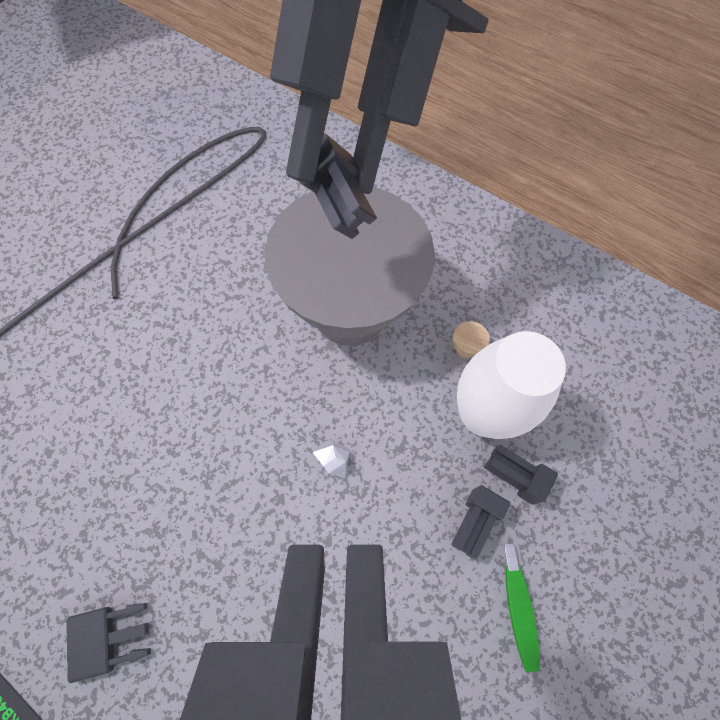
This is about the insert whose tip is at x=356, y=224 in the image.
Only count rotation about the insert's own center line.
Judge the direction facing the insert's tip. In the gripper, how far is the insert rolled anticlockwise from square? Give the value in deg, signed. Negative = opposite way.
-19.8
